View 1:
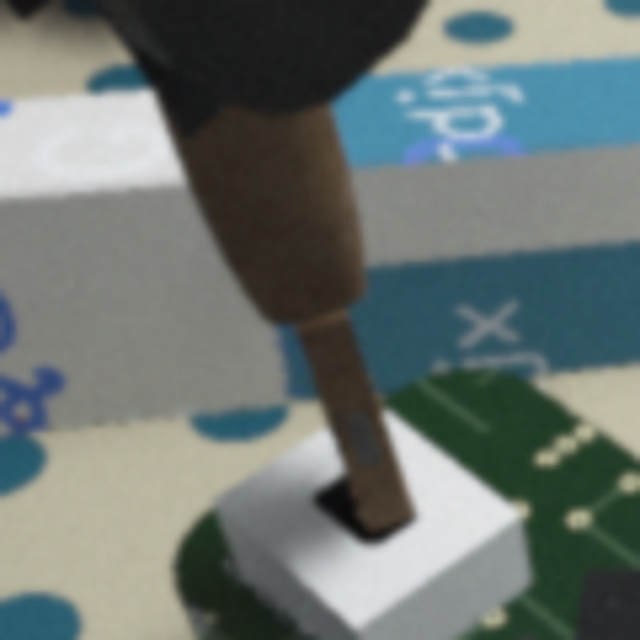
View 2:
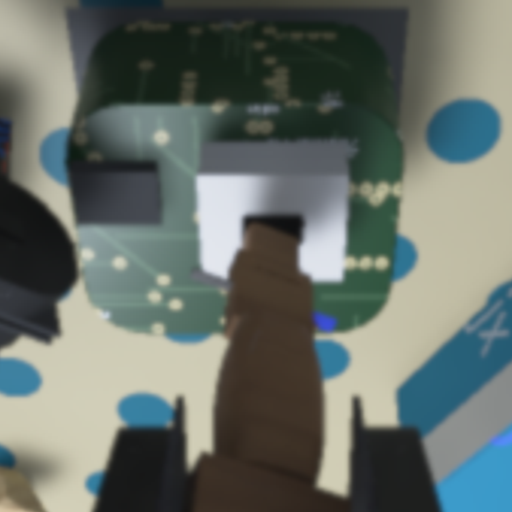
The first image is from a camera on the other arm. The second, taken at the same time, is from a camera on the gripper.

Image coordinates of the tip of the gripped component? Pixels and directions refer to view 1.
[381, 494]
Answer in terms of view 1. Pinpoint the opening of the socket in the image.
[364, 506]
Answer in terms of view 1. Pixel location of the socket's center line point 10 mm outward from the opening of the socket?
[335, 403]
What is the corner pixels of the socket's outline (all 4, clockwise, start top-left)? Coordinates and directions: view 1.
[308, 497], [358, 465], [421, 516], [370, 550]
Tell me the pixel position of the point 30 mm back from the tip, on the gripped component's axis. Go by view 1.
[257, 140]
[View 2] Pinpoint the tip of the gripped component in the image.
[270, 243]
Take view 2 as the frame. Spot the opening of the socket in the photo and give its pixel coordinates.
[272, 230]
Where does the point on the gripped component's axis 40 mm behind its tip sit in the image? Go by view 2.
[268, 468]
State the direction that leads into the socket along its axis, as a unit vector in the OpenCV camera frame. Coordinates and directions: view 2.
[0.00, -0.73, 0.68]
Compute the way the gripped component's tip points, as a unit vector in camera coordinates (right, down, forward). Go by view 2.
[0.00, -0.69, 0.73]
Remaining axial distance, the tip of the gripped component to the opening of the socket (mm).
1 mm
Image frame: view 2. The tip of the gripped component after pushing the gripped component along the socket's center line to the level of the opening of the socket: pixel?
[270, 240]
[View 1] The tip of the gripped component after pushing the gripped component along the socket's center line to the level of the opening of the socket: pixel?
[383, 498]
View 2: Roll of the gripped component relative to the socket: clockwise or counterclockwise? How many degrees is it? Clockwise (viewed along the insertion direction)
Clockwise, 23°
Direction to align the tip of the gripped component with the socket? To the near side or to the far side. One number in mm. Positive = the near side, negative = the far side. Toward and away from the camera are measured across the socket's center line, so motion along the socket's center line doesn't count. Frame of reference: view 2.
1
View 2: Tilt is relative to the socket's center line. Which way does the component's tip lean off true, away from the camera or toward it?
Away
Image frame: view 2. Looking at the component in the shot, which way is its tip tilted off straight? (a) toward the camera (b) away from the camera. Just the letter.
b
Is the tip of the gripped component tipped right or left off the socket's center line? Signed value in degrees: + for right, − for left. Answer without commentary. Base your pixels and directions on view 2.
0
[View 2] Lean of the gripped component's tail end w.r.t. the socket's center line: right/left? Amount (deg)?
0°
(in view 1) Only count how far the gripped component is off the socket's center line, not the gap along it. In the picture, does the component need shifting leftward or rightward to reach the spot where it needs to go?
It needs shifting leftward.
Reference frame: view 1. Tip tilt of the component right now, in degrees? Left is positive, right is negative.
-3°
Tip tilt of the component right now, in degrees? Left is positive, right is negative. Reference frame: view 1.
-3°
